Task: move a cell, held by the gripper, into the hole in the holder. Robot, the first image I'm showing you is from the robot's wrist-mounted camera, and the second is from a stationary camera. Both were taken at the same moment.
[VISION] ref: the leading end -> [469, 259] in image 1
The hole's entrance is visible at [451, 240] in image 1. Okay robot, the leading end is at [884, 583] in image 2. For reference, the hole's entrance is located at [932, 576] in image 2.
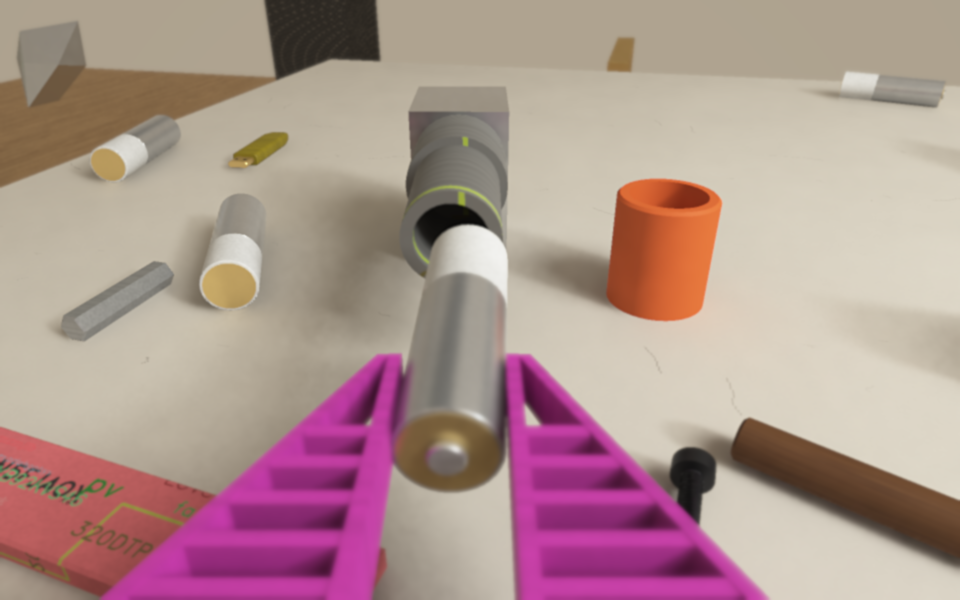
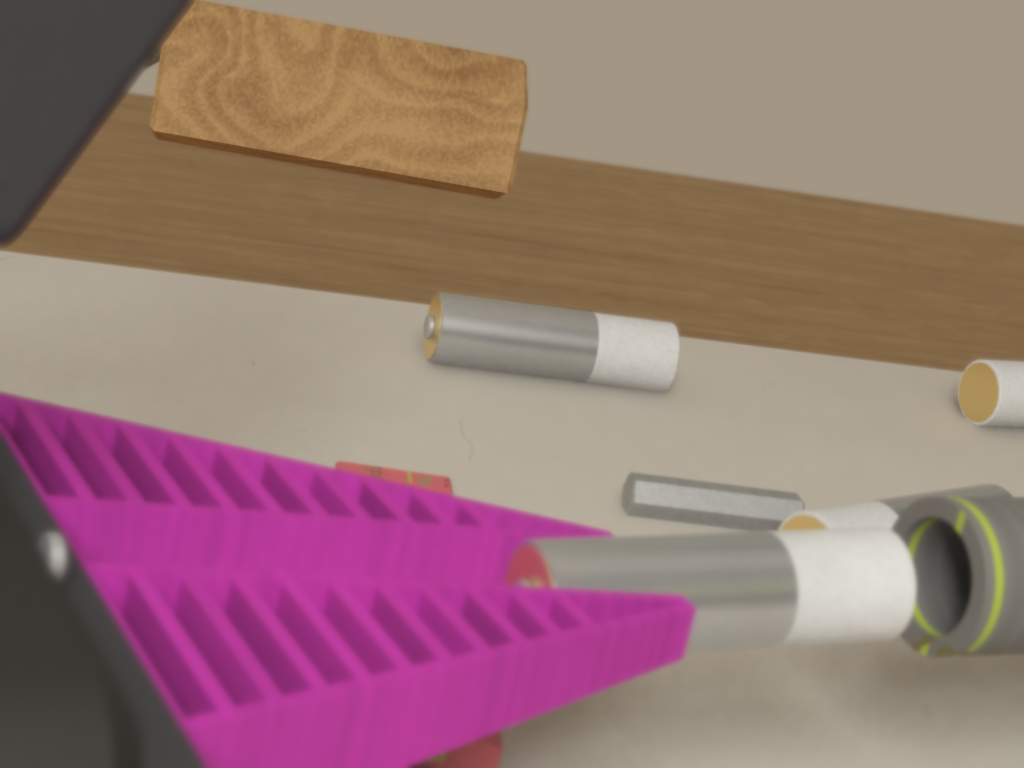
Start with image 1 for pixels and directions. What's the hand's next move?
Swing the cell's tail end 2.7° towards the camera, pivoting on its leading end. Shift the cell 3.7 mm left and 1.4 mm away from the camera. Then slide it straight in.
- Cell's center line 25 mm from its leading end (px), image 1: [460, 336]
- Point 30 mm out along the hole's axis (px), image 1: [443, 316]
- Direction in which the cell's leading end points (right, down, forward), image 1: [0.04, -0.53, 0.85]
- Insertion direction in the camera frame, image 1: [0.00, -0.49, 0.87]
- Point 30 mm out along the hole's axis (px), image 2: [741, 579]
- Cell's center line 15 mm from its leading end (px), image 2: [783, 588]
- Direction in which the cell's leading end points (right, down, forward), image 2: [0.90, 0.00, 0.43]
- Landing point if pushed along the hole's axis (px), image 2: [952, 582]
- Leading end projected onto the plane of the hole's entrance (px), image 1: [470, 235]

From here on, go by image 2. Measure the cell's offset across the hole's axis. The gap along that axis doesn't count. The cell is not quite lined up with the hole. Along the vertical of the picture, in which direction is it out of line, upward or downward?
Downward

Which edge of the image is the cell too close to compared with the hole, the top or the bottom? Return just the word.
bottom
